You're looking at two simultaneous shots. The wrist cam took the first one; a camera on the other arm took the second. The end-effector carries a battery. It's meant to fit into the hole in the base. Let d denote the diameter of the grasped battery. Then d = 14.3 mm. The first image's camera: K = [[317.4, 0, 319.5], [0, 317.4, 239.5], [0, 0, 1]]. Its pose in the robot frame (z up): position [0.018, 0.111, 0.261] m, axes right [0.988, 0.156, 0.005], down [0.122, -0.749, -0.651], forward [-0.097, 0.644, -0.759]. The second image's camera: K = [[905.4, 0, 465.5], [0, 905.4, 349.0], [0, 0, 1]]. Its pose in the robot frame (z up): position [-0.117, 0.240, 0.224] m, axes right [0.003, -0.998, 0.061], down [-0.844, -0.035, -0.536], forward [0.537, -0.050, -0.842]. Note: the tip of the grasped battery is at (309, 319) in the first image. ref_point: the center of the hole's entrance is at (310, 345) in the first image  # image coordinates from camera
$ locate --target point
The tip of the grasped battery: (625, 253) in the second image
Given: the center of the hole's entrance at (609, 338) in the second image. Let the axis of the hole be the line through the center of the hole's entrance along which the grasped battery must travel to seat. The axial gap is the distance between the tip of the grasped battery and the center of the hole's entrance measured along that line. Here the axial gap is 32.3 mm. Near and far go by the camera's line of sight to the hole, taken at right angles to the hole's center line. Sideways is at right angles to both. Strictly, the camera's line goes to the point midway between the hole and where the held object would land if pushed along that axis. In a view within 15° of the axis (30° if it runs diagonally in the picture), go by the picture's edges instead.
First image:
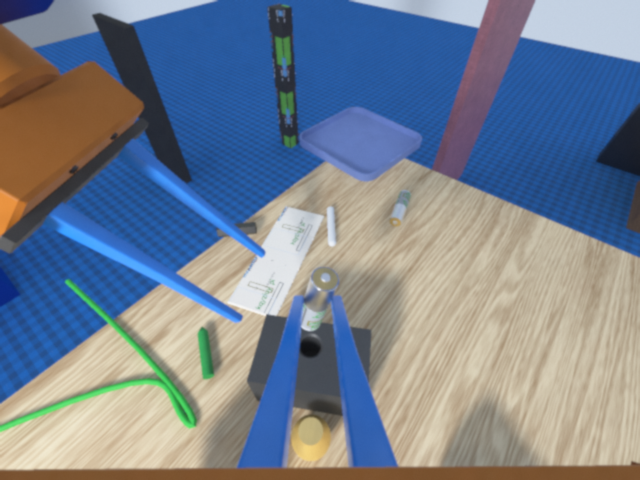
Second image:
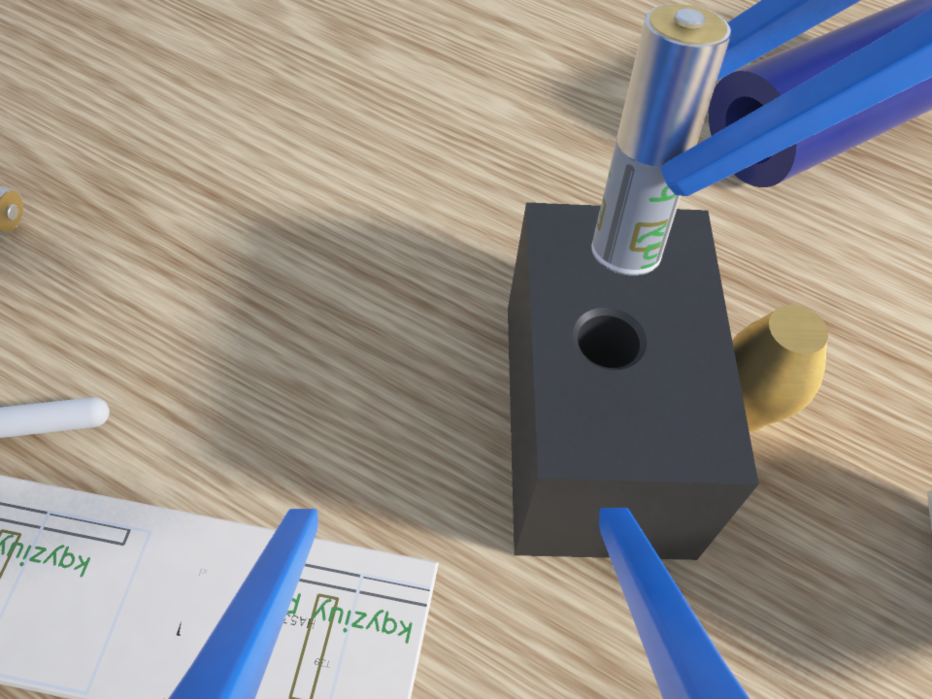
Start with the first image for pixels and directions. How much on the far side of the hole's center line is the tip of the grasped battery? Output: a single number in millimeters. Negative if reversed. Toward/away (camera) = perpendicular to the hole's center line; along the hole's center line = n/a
3.2
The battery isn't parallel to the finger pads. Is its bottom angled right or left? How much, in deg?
Left, 10.1 deg
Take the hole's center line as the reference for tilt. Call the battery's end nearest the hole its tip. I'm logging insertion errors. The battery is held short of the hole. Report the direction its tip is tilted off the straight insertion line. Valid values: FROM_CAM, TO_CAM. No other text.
FROM_CAM
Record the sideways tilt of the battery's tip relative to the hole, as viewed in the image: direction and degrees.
Left, 9.9°
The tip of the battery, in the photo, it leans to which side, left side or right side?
left
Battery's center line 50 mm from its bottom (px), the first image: (325, 278)
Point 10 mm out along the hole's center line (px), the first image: (310, 339)
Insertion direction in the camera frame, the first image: [-0.01, 0.65, 0.76]
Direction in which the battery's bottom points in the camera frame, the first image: [-0.18, 0.61, 0.77]
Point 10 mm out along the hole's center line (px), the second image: (618, 313)
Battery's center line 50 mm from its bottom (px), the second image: (688, 22)
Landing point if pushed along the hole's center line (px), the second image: (596, 339)
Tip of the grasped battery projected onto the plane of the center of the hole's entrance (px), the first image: (310, 341)
